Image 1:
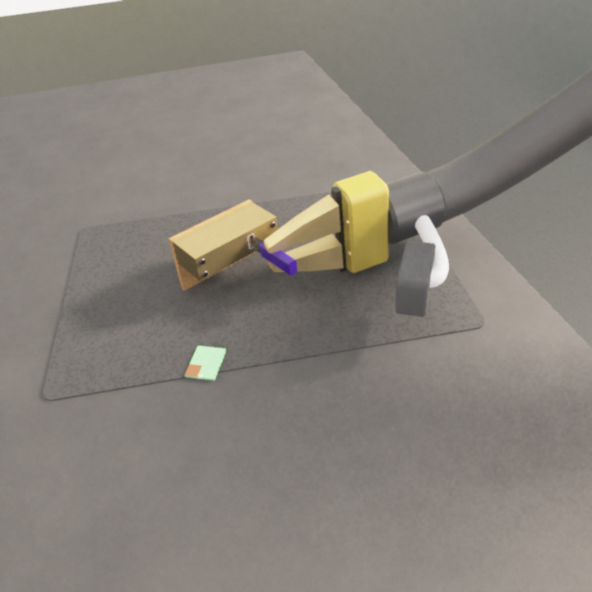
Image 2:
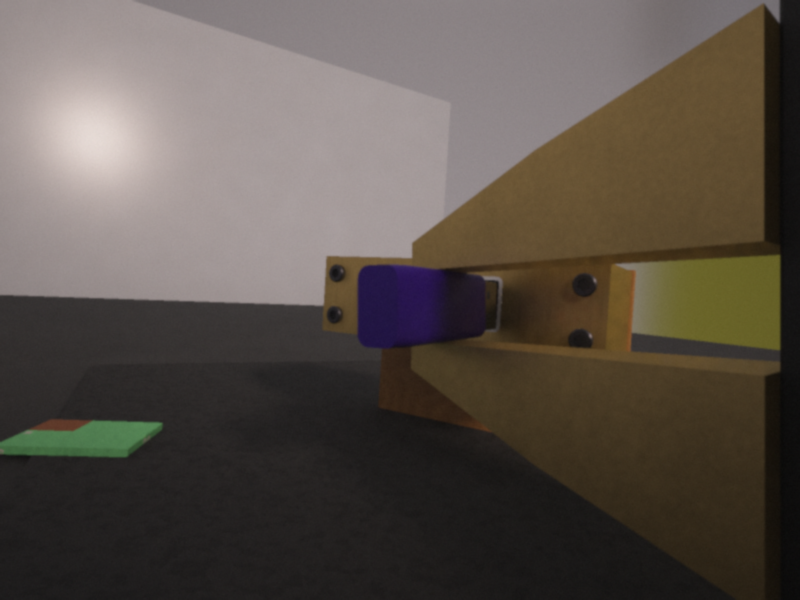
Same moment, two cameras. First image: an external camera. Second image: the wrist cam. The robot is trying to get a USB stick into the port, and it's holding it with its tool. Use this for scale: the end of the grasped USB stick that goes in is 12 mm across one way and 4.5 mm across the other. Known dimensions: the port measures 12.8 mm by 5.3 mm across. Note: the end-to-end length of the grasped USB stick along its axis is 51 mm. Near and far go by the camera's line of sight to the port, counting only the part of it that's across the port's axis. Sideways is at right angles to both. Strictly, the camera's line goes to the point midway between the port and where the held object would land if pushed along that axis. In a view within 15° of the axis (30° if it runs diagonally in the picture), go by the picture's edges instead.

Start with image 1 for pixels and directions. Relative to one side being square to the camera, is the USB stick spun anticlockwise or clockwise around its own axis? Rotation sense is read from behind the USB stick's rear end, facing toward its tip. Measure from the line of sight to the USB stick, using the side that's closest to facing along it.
clockwise
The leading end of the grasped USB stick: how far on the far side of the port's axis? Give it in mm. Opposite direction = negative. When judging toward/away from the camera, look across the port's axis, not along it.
1.1
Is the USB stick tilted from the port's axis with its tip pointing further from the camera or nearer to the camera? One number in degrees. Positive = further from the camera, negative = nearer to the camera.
0
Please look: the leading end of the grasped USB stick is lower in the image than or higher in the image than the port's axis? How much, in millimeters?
higher, 0.8 mm
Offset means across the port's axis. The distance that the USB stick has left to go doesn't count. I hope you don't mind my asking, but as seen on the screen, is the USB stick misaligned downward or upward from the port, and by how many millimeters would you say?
Upward, 0.8 mm
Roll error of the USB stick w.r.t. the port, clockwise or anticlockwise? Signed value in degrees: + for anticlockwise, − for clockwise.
4
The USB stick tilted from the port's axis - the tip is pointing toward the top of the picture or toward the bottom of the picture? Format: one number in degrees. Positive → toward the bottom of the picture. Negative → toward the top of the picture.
0
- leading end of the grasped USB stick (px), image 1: (254, 242)
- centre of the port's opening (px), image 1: (251, 241)
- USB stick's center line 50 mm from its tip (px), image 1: (292, 267)
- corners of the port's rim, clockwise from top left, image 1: (248, 236), (253, 234), (254, 246), (250, 248)
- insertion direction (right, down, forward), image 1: [-0.65, -0.47, 0.60]
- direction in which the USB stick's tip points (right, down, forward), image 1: [-0.66, -0.46, 0.59]
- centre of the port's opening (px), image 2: (488, 303)
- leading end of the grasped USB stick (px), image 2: (488, 305)
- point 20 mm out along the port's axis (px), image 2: (455, 303)
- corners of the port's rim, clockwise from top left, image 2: (480, 279), (499, 280), (496, 328), (477, 326)
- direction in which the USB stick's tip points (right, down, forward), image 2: [0.52, 0.01, 0.85]
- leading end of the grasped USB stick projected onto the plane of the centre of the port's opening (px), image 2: (492, 305)
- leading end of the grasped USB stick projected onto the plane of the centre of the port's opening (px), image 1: (252, 241)
